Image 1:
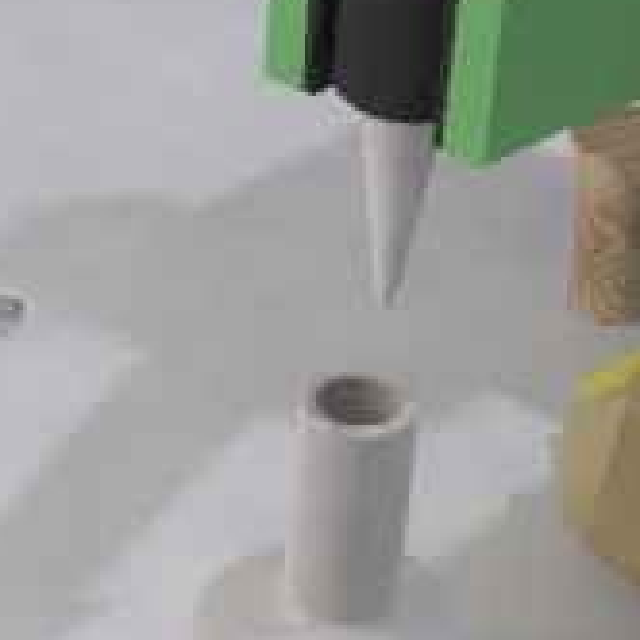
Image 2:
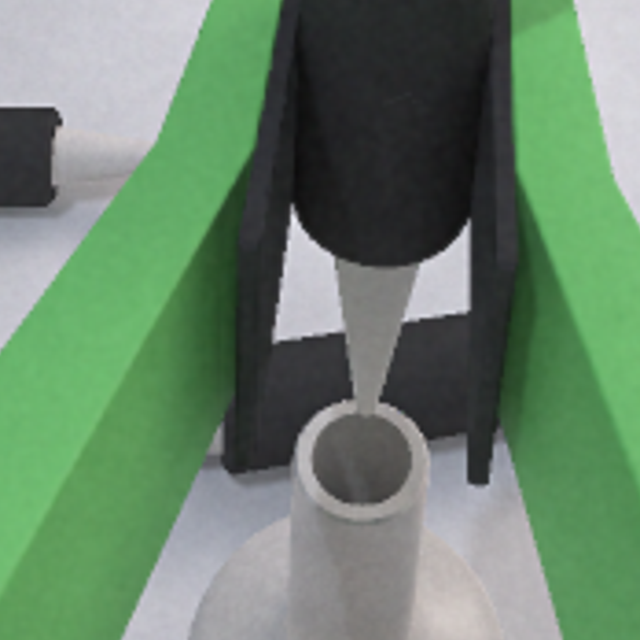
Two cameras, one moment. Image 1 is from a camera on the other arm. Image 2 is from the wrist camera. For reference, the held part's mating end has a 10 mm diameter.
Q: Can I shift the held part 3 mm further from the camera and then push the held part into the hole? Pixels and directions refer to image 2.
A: Yes. It's already straight, so go ahead.
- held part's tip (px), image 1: (385, 303)
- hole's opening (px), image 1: (359, 401)
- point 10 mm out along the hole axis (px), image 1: (366, 328)
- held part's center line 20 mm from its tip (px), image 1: (400, 149)
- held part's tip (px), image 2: (366, 406)
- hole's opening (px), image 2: (361, 457)
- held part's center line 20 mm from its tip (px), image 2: (377, 258)
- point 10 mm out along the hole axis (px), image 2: (366, 391)
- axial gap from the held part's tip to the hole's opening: 12 mm
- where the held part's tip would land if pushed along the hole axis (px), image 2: (359, 487)
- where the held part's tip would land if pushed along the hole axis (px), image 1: (376, 390)
